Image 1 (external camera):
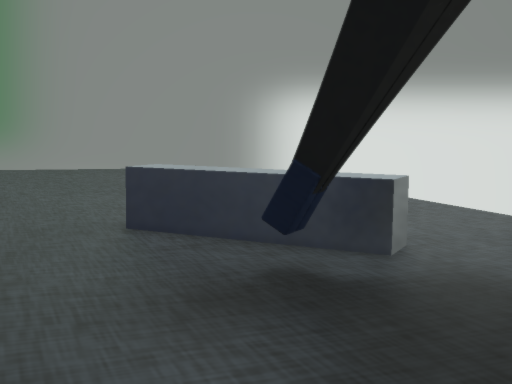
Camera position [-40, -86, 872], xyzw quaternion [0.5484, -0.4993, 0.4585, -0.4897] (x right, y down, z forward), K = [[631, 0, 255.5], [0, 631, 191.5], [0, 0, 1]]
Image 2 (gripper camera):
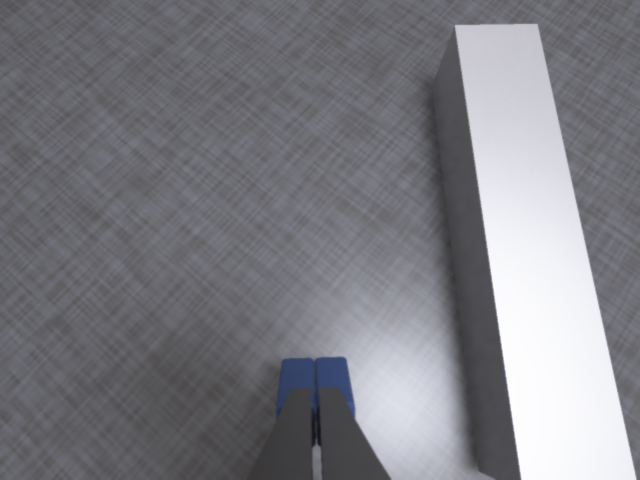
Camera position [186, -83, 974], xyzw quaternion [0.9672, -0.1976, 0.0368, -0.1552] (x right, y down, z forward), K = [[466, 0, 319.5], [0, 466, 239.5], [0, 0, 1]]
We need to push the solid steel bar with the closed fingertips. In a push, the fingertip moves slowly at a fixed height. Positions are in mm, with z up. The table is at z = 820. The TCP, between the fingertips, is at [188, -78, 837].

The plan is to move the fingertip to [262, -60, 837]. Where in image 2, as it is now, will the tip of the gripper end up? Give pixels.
[509, 223]

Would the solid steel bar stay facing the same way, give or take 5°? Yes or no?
Yes

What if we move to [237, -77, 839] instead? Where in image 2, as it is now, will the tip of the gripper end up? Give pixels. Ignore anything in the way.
[470, 303]

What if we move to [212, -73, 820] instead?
[377, 331]

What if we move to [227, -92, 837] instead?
[459, 365]
